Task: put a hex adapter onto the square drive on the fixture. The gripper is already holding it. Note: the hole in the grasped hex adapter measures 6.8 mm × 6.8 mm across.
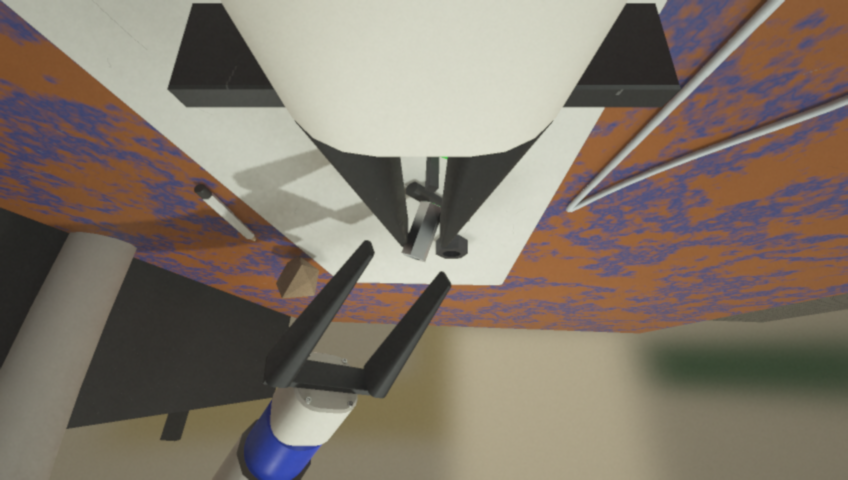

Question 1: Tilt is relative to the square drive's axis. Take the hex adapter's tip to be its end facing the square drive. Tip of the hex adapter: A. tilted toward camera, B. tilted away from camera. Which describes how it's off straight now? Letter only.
A

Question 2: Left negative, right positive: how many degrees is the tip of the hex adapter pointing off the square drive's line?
17.4°

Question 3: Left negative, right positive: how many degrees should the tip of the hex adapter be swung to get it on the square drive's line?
-17.4°
